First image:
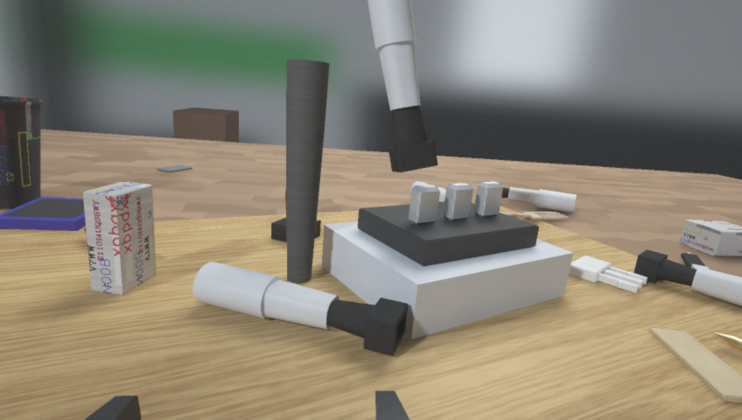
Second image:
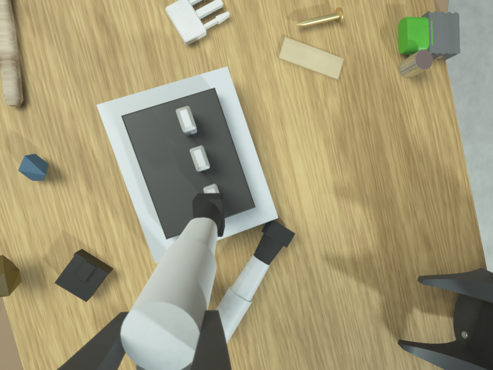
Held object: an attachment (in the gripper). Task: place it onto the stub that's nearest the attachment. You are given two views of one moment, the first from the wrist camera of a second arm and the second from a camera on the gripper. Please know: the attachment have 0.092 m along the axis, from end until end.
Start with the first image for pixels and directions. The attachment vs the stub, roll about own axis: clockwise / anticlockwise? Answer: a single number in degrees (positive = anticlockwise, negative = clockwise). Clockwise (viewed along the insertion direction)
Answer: -17

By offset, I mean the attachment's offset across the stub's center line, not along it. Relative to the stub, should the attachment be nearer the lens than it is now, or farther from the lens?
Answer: Farther

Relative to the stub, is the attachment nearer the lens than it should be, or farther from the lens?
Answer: Nearer

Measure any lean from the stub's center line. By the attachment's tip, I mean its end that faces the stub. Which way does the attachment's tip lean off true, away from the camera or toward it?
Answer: Toward

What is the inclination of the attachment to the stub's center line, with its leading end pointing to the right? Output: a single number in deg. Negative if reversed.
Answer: +15

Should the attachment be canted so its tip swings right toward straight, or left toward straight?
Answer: Left

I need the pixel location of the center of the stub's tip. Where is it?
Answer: (426,186)

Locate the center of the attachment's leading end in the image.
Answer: (414,168)

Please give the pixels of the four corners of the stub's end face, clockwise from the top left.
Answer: (414,185), (431,184), (438,186), (421,187)

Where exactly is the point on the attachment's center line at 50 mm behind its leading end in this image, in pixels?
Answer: (398,62)

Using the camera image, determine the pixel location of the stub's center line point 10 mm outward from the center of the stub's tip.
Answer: (428,165)

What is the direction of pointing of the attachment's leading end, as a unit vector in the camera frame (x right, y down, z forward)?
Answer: [0.17, 0.97, 0.16]

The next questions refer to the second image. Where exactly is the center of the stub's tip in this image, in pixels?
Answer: (213,197)

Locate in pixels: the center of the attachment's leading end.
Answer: (211,210)

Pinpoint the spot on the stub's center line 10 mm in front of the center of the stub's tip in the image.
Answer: (213,198)

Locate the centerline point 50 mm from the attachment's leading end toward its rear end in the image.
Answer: (193,255)

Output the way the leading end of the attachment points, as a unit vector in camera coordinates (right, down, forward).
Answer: [0.00, -0.24, 0.97]

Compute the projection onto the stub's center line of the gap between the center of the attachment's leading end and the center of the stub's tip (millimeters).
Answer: 8.1 mm

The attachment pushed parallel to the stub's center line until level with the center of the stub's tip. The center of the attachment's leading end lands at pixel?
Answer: (210,209)

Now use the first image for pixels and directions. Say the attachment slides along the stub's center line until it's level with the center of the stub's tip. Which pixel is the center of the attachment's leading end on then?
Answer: (412,185)
